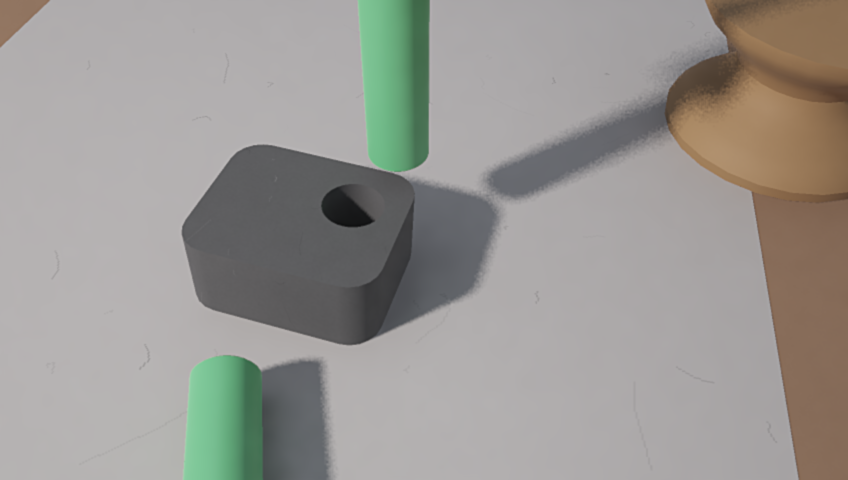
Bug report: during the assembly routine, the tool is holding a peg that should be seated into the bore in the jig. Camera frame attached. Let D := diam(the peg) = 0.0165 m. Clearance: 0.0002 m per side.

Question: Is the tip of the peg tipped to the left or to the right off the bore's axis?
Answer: right
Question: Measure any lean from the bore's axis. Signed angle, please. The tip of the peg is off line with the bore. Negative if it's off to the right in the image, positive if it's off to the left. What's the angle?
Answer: -3°
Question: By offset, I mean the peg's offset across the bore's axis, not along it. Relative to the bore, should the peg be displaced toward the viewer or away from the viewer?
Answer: Toward the viewer
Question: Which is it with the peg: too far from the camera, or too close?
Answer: Too far from the camera, 13 mm.
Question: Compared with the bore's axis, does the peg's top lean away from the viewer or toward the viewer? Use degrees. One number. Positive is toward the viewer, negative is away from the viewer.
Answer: 0
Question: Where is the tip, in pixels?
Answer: [398, 154]
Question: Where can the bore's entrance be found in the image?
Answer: [353, 205]
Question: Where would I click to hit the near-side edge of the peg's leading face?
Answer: [398, 171]
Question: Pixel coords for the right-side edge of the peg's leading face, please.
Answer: [425, 153]
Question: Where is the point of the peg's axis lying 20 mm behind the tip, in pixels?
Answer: [396, 92]
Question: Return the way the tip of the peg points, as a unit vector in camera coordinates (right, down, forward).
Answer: [0.00, 0.69, 0.72]
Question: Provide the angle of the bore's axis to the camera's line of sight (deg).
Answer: 47°
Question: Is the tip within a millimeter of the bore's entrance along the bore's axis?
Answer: no
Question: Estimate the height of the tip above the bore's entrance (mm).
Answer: 7 mm
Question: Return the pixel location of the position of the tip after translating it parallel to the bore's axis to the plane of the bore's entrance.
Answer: [397, 173]
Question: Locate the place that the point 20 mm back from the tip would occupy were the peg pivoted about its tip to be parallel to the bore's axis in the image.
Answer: [400, 92]
